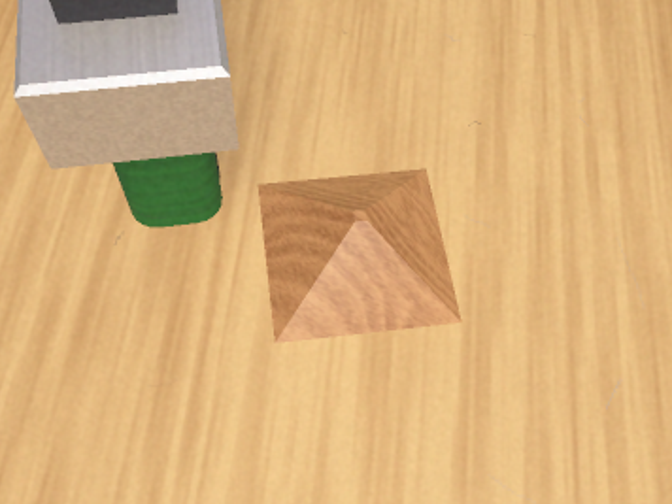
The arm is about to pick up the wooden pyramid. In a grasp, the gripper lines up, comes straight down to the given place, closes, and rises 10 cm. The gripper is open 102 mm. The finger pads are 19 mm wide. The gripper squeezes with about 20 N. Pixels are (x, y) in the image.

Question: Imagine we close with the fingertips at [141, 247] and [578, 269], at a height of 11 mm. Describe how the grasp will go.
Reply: It slips out of the fingers as they lift.
